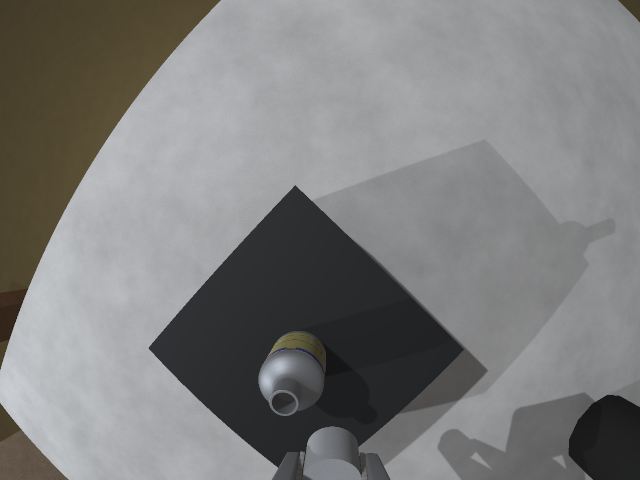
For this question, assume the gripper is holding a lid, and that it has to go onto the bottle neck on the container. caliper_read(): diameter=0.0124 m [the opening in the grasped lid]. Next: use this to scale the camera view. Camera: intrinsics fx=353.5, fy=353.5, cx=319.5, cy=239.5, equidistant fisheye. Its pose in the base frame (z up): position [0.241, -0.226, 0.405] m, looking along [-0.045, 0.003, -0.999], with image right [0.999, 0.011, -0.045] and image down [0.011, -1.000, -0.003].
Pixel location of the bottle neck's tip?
(283, 403)

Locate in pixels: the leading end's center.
(332, 447)

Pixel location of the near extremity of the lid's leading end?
(336, 426)

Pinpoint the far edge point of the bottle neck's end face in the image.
(282, 416)

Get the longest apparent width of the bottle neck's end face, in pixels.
30

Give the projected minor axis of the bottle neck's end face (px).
26

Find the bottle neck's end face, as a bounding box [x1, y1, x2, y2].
[269, 390, 298, 416]

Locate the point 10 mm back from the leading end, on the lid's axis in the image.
(332, 463)

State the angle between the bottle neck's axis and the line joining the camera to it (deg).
28

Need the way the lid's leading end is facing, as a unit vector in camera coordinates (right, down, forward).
[0.04, 0.00, 1.00]

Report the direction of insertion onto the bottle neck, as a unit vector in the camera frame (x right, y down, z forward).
[0.04, 0.00, 1.00]

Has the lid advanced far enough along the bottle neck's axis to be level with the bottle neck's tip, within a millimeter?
No

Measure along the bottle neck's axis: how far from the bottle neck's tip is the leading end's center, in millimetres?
12 mm

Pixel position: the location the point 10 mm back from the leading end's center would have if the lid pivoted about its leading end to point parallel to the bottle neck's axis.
(332, 463)

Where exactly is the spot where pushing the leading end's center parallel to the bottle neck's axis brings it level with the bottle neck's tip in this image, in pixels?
(332, 430)

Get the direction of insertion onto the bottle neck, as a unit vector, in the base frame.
[0.00, 0.00, -1.00]

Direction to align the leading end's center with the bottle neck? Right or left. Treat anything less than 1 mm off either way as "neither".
Left

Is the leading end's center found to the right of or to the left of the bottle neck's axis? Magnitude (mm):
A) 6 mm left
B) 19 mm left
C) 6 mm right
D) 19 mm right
D

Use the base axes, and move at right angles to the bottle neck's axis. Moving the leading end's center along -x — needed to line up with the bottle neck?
Yes

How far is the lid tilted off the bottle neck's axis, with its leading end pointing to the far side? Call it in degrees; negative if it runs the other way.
0

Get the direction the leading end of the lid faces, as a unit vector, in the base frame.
[0.00, 0.00, -1.00]

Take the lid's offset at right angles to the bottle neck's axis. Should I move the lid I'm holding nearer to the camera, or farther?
I should move it nearer.

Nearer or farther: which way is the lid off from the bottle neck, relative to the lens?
Farther
